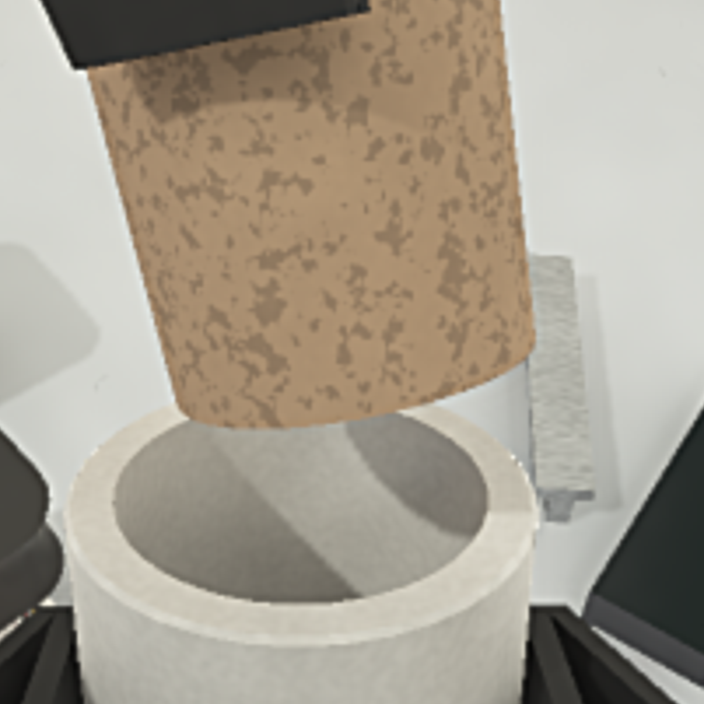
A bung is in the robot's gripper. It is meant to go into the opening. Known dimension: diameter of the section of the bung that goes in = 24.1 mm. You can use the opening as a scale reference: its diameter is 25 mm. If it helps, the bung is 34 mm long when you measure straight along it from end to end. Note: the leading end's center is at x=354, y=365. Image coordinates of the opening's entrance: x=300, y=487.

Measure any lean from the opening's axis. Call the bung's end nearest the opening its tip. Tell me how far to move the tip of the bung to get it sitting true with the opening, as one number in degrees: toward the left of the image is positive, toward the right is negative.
11°

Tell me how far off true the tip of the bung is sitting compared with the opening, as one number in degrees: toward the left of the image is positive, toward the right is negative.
-11°

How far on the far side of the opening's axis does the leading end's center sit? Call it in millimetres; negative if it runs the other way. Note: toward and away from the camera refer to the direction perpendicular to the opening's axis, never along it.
-1.2

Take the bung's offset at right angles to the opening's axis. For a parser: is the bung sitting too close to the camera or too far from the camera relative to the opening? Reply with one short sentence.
It is too close to the camera.

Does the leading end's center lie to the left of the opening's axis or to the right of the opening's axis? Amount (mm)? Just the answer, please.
3.4 mm right

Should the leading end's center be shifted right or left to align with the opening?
left

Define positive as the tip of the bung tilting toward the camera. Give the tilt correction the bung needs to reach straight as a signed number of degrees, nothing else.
-12

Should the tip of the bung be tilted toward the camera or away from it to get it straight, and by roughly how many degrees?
Away from the camera, 12°
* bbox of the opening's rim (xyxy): [113, 398, 488, 603]
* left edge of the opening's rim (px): x=115, y=486
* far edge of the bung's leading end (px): x=357, y=324
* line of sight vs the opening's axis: 57 deg
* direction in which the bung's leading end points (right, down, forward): [0.19, 0.96, 0.23]
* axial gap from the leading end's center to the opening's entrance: 9.8 mm
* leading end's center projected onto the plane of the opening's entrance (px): x=352, y=497
